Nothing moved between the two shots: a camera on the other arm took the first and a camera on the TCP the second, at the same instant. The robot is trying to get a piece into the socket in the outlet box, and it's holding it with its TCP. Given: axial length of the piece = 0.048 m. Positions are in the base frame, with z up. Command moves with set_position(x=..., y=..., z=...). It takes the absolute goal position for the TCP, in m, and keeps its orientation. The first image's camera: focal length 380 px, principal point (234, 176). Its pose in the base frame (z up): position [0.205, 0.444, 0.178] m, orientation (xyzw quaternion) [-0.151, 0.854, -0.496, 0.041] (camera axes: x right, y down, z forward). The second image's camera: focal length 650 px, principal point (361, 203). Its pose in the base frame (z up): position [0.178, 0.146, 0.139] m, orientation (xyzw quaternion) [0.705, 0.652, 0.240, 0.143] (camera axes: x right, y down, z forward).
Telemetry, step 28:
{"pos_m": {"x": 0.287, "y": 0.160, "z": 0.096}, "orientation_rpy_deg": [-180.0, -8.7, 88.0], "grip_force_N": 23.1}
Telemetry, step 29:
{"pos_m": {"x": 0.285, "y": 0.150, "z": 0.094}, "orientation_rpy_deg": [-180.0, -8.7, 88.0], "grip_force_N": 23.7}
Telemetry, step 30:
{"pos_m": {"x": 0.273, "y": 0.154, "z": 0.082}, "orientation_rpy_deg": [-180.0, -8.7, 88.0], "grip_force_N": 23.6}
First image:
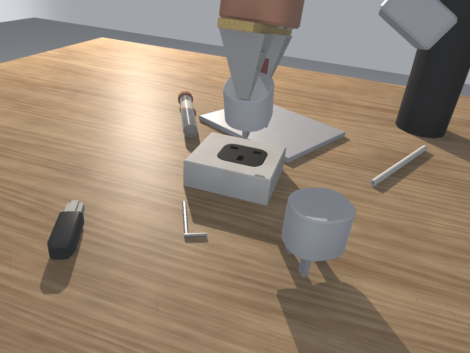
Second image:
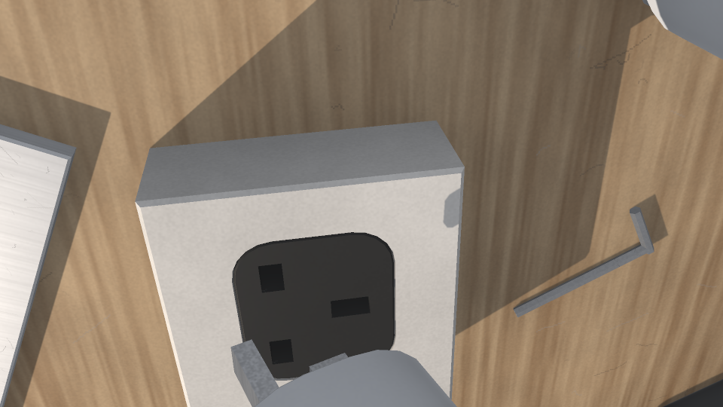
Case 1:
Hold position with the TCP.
set_position(x=0.273, y=0.154, z=0.082)
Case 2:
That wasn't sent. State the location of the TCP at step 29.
{"x": 0.285, "y": 0.150, "z": 0.094}
